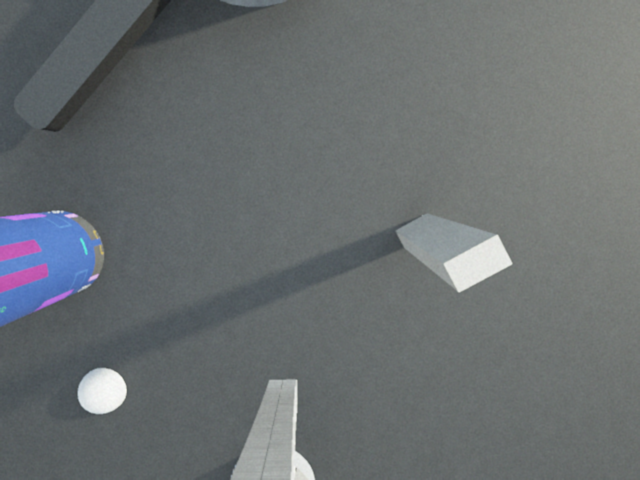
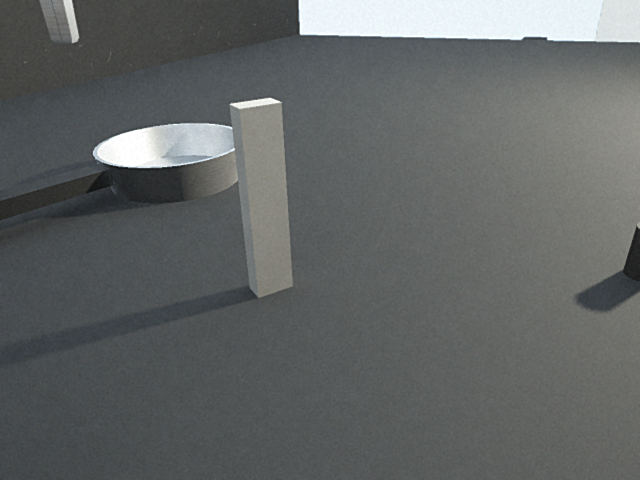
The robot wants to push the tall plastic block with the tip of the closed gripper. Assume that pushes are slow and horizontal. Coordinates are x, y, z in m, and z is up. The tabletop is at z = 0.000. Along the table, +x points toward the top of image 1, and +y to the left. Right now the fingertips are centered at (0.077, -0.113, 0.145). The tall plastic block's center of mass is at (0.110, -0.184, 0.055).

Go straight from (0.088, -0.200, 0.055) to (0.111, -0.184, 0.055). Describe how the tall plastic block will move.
It starts to tip over.
